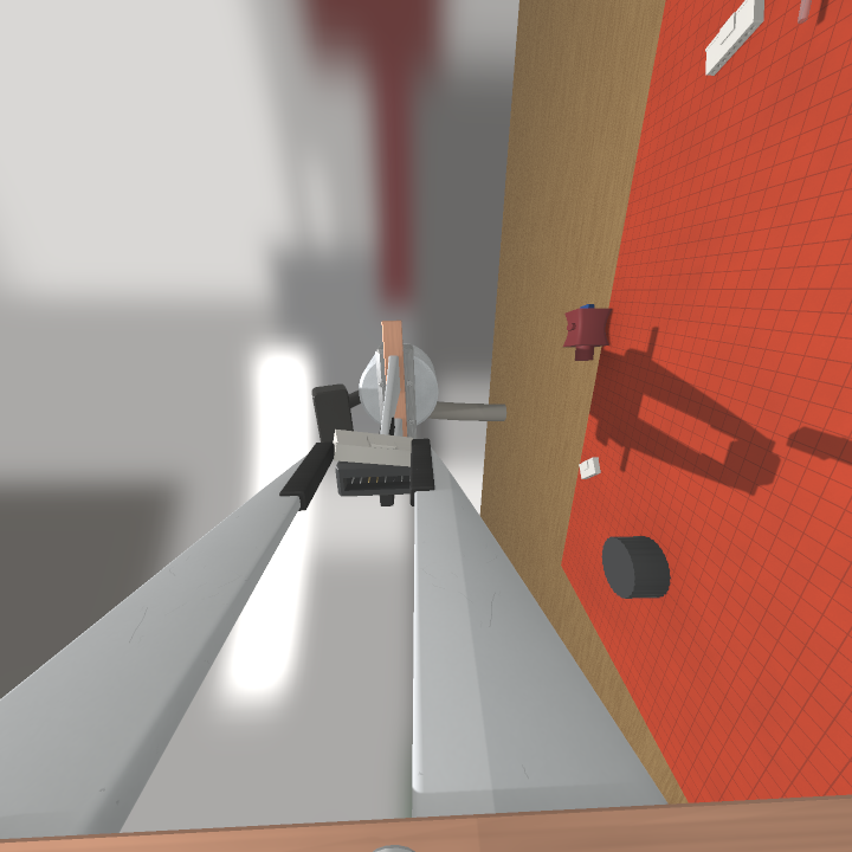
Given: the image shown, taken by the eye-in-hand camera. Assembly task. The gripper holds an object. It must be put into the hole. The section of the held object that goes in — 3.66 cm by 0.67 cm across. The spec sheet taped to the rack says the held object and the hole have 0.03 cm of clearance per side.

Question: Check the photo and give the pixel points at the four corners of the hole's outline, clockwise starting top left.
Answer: (342, 478), (417, 475), (417, 488), (344, 490)

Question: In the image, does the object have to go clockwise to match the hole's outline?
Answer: No.

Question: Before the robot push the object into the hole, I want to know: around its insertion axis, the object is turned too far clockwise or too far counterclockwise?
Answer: Too far clockwise

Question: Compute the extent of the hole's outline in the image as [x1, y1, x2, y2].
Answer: [342, 475, 417, 490]

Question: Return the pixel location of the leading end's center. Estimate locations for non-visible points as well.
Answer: (374, 440)

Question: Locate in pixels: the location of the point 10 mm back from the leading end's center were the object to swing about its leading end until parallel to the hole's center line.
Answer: (371, 448)

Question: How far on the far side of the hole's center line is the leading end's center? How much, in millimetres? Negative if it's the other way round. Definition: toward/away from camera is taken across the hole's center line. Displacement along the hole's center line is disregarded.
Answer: -24

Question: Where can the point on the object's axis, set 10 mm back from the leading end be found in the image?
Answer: (377, 448)

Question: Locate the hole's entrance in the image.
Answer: (380, 483)

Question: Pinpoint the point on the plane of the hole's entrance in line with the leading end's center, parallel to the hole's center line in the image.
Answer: (375, 436)

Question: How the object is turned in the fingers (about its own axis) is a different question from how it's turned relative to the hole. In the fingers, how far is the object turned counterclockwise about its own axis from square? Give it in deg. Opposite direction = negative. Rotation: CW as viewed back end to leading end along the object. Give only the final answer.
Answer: -15

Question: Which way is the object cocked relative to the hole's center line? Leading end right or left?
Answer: left

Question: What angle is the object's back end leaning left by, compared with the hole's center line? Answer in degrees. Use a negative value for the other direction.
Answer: -15

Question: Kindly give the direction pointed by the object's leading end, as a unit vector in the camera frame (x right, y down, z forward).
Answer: [-0.30, -0.32, 0.90]

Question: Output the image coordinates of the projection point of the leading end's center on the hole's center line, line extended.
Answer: (379, 488)
